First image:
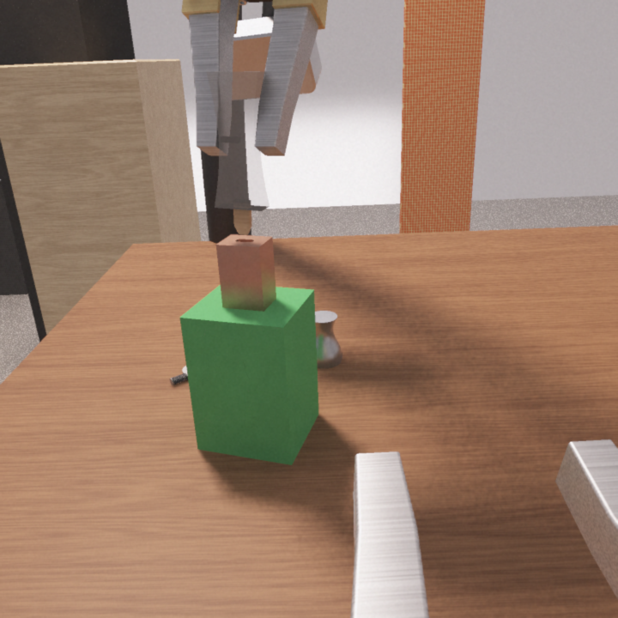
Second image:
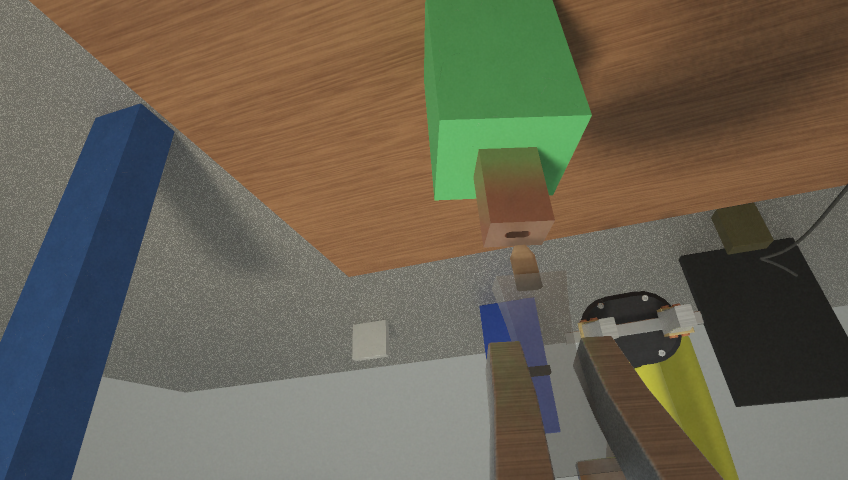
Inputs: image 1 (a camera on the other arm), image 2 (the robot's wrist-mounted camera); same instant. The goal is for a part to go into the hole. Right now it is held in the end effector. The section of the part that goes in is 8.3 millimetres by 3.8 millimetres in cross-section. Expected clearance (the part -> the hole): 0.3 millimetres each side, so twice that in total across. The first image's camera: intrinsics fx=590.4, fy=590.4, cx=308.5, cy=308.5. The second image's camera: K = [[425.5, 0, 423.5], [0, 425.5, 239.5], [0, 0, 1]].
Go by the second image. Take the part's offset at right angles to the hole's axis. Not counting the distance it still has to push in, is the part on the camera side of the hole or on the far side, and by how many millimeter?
On the far side, 2.0 mm.
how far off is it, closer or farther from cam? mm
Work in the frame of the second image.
farther, 2.0 mm
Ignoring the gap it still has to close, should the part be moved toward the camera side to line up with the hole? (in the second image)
Yes
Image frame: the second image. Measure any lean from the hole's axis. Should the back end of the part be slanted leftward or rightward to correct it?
It should be slanted leftward.
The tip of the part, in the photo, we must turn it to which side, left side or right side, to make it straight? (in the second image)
right
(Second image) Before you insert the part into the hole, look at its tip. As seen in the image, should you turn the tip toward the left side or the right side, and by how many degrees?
The right side, 2 degrees
